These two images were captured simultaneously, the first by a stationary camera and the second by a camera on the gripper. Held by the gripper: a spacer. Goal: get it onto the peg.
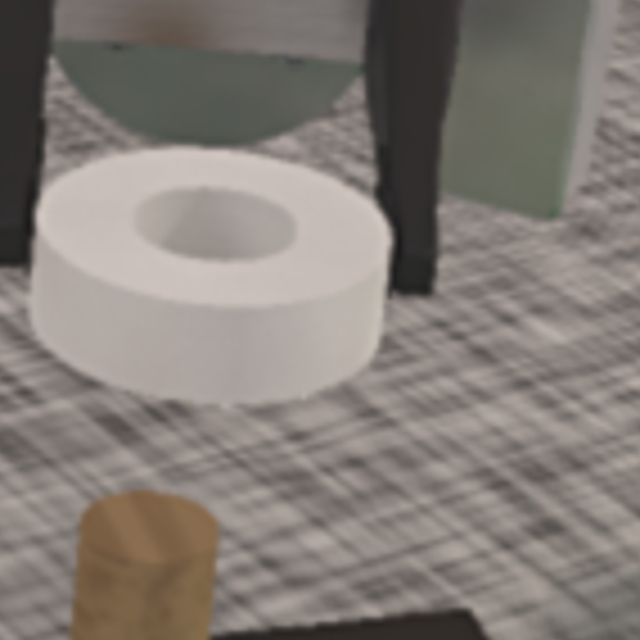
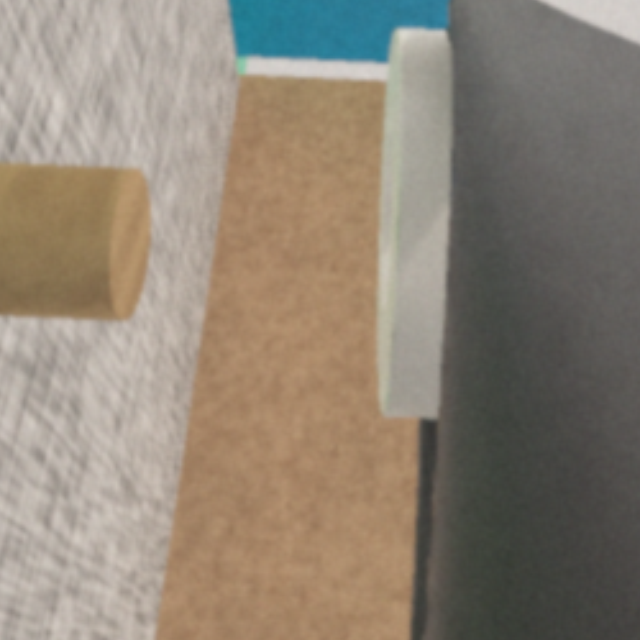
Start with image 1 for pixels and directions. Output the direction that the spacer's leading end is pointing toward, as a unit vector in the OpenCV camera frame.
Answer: [-0.13, 0.93, 0.35]
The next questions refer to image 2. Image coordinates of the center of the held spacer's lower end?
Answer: (386, 218)
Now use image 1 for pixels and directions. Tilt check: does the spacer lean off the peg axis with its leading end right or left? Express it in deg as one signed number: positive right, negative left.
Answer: -0.2
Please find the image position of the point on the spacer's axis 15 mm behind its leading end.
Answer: (213, 236)
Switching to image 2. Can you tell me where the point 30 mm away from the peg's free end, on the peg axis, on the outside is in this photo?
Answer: (327, 252)
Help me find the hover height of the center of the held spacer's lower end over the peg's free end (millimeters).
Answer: 38.8 mm
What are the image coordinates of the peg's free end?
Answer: (132, 244)
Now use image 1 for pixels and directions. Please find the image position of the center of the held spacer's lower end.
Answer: (205, 319)
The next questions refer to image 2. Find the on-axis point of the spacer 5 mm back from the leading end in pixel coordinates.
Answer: (419, 220)
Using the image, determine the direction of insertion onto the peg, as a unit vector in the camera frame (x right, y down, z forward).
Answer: [-1.00, -0.04, -0.01]
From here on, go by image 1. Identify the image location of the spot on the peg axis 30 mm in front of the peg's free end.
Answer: (164, 364)
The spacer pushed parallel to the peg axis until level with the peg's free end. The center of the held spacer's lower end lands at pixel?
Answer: (185, 529)
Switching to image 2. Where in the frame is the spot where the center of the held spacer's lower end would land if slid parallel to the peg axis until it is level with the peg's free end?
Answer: (131, 207)
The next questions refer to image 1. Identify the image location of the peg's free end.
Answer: (149, 525)
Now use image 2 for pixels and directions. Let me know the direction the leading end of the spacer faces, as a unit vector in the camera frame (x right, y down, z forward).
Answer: [-1.00, -0.04, -0.02]
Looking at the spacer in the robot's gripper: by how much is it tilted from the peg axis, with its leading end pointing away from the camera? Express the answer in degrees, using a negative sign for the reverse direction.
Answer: -0.6
